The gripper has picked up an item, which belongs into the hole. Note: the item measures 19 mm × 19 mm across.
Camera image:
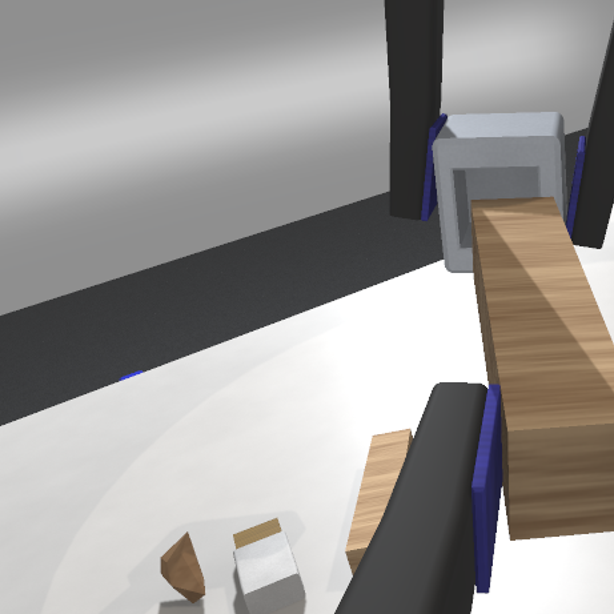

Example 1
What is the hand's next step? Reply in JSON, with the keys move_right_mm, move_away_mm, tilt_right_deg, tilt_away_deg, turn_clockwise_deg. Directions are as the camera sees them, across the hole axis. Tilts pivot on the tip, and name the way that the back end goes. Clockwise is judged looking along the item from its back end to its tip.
{"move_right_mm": -5.2, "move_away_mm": 0.4, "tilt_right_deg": -10, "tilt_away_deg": 3, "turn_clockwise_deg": -3}
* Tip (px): [512, 236]
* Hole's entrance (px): [497, 209]
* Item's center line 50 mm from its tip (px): [538, 337]
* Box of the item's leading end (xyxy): [470, 196, 553, 276]
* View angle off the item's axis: 22 degrees
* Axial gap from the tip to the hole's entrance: 15 mm
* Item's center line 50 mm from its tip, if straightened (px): [489, 339]
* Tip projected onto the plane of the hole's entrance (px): [518, 213]
